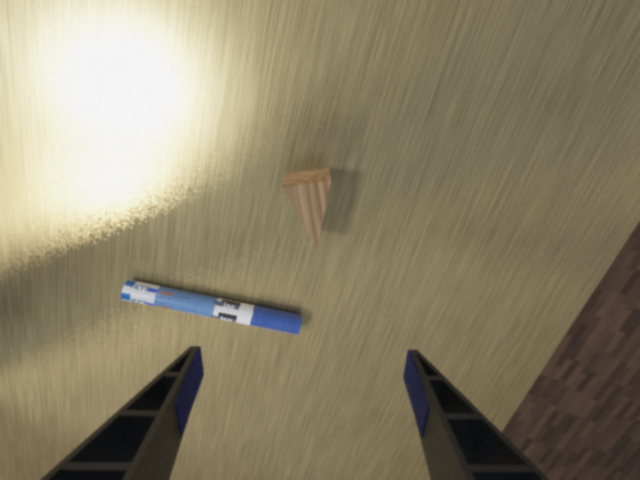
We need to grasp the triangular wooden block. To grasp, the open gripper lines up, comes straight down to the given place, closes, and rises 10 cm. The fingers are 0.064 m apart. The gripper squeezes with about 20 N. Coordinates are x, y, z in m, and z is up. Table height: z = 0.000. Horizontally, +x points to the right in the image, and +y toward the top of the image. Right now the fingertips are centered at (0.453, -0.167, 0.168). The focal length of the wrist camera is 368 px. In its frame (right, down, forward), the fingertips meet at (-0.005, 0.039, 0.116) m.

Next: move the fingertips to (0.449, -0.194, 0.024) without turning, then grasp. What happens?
It's held firmly, and lifts cleanly.

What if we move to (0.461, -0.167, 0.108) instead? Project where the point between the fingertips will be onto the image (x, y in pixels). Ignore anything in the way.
(323, 270)

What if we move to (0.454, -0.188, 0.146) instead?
(308, 363)

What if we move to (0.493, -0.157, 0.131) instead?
(406, 275)

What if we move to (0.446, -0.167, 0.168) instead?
(282, 362)

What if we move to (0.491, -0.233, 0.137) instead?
(390, 423)

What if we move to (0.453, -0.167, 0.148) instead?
(305, 322)

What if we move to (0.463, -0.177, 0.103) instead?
(329, 282)
